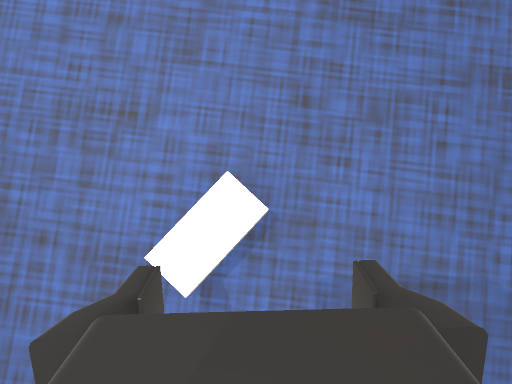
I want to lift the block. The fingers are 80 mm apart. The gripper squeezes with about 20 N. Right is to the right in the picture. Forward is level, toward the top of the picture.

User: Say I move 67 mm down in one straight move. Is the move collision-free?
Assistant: No.

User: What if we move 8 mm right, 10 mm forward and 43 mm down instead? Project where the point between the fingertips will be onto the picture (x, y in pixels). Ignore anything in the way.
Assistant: (271, 255)

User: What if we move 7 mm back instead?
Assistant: (257, 304)
